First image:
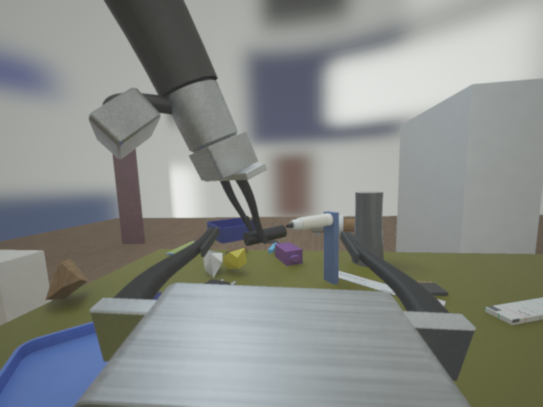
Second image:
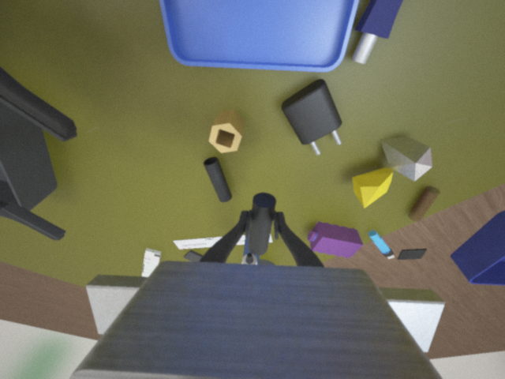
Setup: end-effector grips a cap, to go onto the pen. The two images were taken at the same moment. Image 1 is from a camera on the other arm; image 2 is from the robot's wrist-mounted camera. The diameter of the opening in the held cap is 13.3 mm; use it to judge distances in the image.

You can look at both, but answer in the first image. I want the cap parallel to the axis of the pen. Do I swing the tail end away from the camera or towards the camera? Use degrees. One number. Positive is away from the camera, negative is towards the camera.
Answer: -3
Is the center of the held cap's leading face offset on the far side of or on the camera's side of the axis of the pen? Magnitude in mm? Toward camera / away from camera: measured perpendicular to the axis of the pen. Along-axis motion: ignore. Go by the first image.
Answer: Far side, 7.7 mm
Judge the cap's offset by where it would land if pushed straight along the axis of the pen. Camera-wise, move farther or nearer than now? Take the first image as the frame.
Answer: Nearer
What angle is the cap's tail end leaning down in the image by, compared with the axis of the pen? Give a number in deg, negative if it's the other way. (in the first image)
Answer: 2
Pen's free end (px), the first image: (286, 226)
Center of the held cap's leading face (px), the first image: (283, 230)
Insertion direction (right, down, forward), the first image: [0.84, -0.09, 0.53]
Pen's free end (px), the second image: (249, 254)
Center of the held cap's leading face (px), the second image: (258, 247)
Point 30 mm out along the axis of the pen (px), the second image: (250, 230)
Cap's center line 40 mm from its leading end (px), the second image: (263, 210)
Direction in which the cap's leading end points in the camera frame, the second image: [-0.08, 0.79, 0.61]
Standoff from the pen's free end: 0.7 mm
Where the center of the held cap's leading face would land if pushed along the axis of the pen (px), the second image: (258, 247)
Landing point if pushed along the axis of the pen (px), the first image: (284, 230)
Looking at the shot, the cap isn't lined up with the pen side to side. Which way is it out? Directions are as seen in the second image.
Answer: Right
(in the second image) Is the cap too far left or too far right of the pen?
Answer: right
